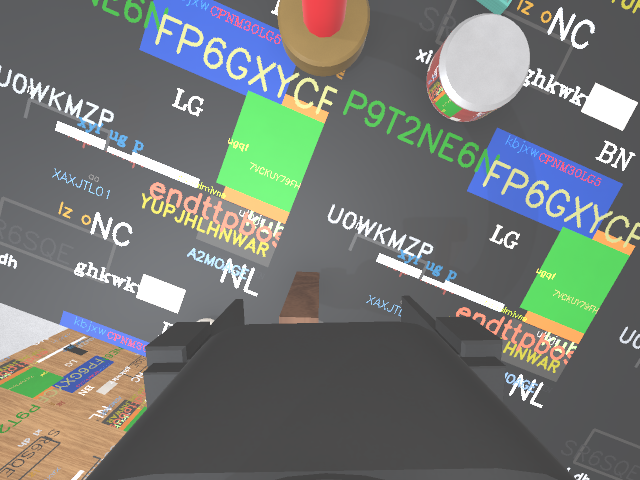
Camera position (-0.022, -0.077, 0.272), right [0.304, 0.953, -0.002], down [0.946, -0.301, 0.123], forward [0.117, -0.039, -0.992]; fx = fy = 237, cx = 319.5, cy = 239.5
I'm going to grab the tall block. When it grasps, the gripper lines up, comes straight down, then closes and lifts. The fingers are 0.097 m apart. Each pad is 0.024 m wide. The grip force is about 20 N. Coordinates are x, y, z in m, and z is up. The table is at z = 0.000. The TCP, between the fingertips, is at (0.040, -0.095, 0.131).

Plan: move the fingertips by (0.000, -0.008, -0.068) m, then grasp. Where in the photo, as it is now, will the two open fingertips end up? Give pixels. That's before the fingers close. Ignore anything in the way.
(260, 286) and (367, 284)

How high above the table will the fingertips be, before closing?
0.063 m

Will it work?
Yes.
